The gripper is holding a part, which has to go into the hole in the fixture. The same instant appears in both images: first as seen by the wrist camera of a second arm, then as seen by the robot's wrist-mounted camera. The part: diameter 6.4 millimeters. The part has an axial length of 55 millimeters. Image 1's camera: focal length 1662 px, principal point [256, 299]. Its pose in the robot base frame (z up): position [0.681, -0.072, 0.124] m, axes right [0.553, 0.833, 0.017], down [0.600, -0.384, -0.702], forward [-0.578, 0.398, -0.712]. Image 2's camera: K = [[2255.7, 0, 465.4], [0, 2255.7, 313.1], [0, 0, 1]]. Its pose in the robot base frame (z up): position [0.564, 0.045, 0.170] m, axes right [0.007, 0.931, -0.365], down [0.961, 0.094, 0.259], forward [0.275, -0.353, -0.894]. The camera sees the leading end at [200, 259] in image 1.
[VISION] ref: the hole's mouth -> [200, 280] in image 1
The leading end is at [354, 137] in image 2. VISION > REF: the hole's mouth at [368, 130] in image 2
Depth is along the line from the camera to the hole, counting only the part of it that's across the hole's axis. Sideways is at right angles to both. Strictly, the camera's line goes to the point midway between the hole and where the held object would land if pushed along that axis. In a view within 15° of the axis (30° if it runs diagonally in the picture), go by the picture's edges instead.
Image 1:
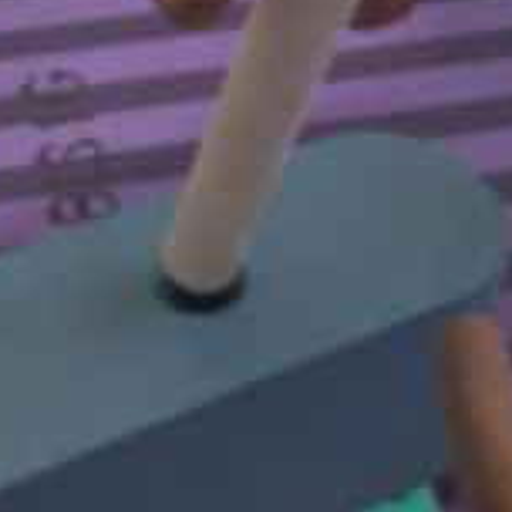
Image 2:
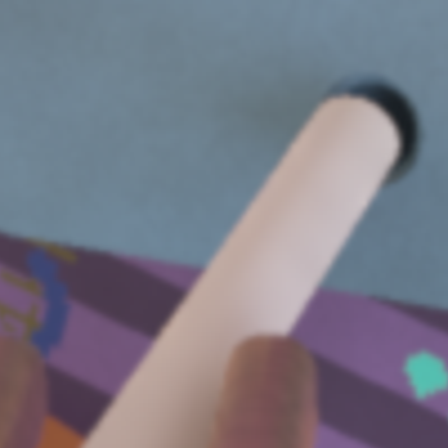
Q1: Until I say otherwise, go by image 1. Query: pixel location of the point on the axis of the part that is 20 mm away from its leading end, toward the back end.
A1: [258, 115]

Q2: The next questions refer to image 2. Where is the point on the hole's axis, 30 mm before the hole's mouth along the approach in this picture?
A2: [165, 224]

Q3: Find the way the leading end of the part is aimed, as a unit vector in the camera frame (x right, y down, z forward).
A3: [0.28, -0.55, 0.79]

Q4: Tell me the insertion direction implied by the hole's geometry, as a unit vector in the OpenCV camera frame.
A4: [0.37, -0.26, 0.89]

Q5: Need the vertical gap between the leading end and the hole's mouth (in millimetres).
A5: 2.5

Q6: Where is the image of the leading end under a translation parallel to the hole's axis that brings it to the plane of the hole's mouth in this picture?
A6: [368, 130]

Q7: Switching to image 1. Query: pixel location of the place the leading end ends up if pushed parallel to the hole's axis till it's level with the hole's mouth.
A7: [200, 280]

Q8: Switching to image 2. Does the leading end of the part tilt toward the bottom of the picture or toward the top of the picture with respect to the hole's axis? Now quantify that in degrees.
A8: 18° up

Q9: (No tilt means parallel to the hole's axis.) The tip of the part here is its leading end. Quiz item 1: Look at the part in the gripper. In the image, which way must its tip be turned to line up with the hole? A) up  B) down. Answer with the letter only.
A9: B

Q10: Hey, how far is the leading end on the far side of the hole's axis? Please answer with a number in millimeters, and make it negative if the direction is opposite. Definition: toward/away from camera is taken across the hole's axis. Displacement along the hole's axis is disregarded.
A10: 0.0

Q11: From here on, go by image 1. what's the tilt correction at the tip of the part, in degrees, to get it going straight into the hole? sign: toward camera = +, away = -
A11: +13°

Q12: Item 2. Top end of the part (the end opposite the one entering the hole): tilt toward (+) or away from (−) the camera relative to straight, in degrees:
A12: 13°
